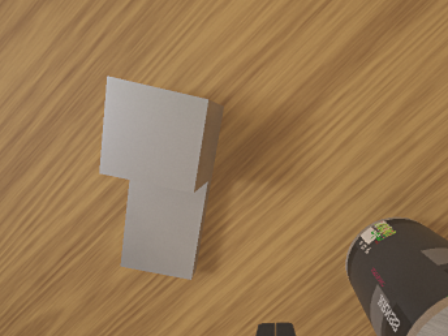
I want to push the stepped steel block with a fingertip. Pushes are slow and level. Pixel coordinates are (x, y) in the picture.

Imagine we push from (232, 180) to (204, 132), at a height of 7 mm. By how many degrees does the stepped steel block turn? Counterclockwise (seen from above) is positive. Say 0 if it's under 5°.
16
